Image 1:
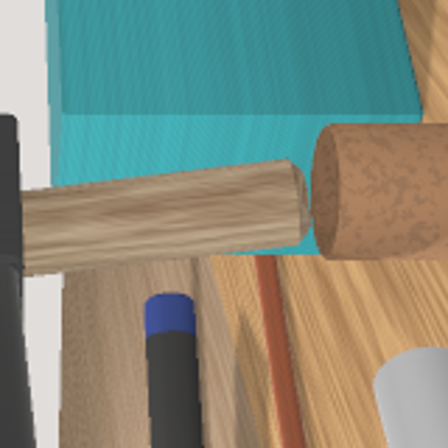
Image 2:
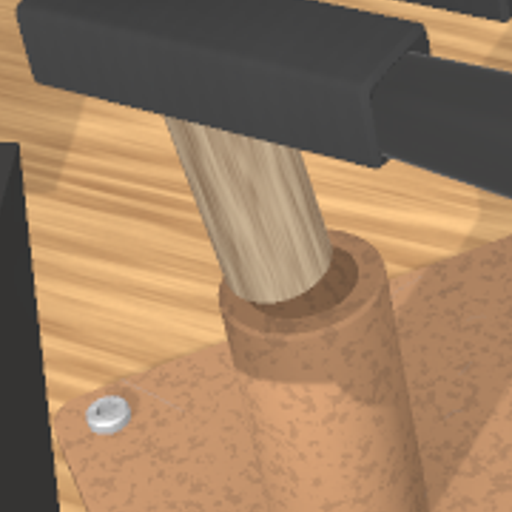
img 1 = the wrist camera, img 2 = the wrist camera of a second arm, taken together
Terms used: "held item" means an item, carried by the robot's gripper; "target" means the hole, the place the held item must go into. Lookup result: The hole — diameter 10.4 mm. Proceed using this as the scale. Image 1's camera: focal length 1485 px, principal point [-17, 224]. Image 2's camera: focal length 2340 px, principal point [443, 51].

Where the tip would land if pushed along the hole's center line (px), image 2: [285, 288]
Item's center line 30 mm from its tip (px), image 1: [39, 232]

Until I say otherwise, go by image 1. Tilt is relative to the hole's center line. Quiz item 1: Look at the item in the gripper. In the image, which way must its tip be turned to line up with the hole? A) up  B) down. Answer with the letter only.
B
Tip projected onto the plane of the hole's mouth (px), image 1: [321, 200]

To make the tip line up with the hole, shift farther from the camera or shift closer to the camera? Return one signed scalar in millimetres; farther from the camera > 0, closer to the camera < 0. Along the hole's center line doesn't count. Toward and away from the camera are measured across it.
-1.4

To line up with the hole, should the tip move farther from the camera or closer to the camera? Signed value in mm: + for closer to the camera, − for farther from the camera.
1.4
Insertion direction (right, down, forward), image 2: [0.13, 0.82, 0.57]
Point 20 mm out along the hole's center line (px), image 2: [263, 100]
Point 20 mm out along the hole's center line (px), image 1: [145, 192]
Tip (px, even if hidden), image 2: [281, 271]
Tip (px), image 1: [304, 200]

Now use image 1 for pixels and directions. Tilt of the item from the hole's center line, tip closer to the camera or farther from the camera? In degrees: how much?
Closer, 4°

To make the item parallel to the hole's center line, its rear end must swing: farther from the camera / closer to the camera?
Closer
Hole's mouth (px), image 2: [301, 279]
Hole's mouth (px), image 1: [324, 192]

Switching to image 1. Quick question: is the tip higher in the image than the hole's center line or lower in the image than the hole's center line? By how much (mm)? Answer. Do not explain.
Lower, 0.9 mm
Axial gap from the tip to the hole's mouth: 1.9 mm
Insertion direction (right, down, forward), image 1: [1.00, 0.00, 0.00]
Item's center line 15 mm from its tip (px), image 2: [239, 152]

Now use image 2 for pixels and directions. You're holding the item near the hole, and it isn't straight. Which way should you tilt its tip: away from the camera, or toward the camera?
toward
